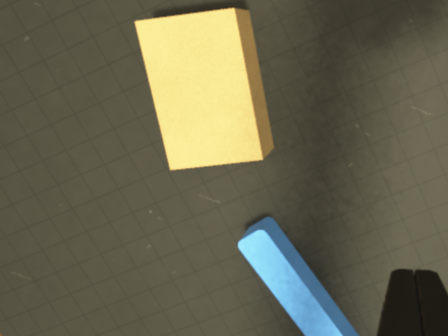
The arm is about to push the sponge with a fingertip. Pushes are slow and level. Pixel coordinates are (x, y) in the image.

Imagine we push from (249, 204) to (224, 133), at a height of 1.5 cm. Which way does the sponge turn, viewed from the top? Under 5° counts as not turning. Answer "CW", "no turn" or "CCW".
no turn
